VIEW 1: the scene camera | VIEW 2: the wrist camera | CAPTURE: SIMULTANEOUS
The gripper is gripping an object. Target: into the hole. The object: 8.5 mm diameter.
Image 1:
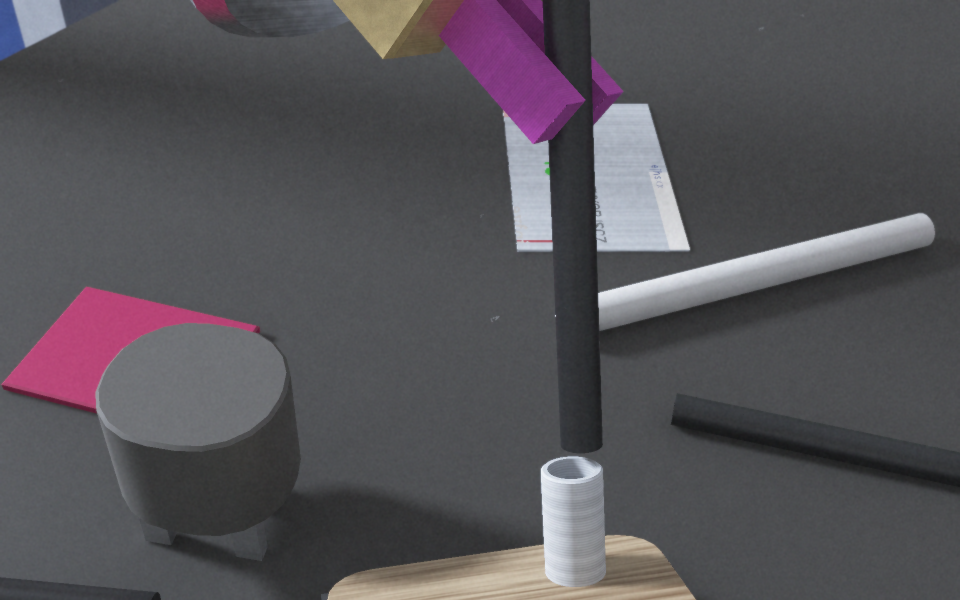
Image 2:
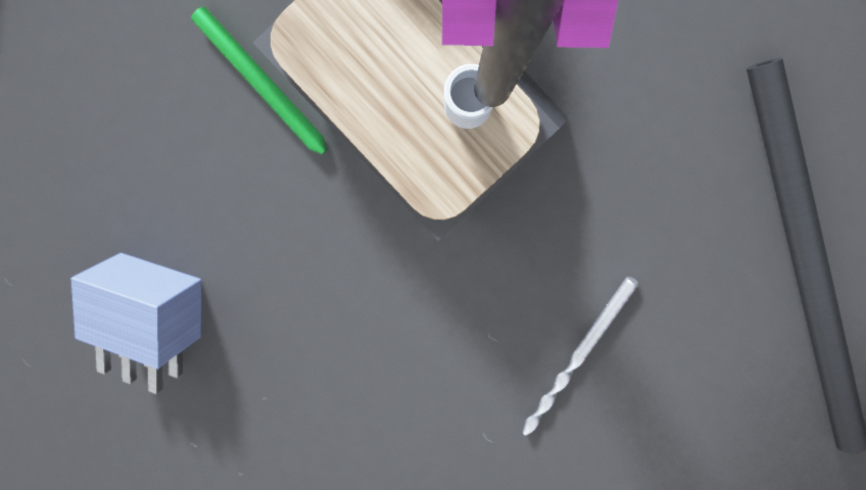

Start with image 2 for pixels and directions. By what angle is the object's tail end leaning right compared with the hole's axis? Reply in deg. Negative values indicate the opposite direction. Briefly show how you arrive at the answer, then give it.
Tip at (492, 88)
50 mm back along its center line: (512, 37)
If it were straight, that would be at (512, 37)
The difference has a component of 0.0 px left
At about 6.37 px/mm, that's 0.0 / 6.37 = 0.0 mm
Its tail end leans asin(0.0 / 50) = 0° that way
Answer: 0

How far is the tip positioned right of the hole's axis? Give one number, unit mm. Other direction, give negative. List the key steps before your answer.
Tip at (492, 88), hole at (471, 91)
Gap along the axis ≈ 3.2 mm
Pushed straight in, it lands at (491, 90)
Its miss has a component of 20.5 px right
Scale that way ≈ 4.37 px/mm
Offset = 20.5 / 4.37 = 4.7 mm
Answer: 4.7

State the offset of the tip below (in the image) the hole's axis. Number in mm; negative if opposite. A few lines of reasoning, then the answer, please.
Tip at (492, 88), hole at (471, 91)
Gap along the axis ≈ 3.2 mm
Pushed straight in, it lands at (491, 90)
Its miss has a component of 0.4 px up in the image
Scale that way ≈ 4.4 px/mm
Offset = 0.4 / 4.4 = 0.1 mm
Answer: -0.1
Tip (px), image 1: (581, 444)
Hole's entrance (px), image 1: (571, 468)
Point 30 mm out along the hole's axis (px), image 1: (566, 324)
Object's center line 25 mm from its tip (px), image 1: (577, 326)
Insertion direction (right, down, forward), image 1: [0.06, 0.96, 0.27]
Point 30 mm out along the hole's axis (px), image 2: (476, 65)
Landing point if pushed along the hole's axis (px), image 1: (582, 459)

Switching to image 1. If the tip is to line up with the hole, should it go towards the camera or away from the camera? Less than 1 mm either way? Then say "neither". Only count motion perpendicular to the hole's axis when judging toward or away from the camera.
Towards
